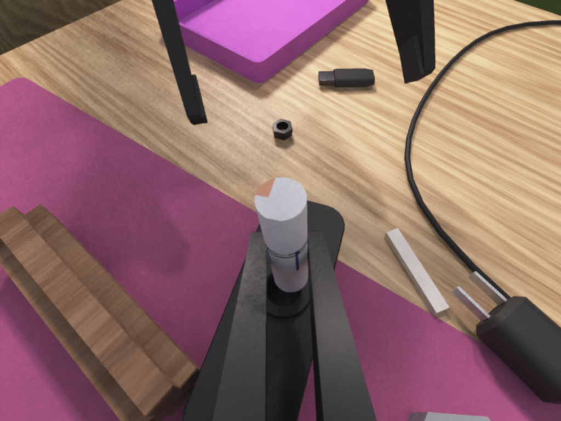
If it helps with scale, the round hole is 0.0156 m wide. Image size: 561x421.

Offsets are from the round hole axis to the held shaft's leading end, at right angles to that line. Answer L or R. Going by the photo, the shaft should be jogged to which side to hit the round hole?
L
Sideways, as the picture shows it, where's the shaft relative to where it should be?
Too far right
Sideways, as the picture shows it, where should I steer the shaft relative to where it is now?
Further left
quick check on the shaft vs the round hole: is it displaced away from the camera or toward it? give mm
away from the camera, 1.8 mm
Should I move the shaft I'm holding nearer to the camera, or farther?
I should move it nearer.
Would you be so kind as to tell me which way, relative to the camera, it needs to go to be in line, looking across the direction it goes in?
Toward the camera
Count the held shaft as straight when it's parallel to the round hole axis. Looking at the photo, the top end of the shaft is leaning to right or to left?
left
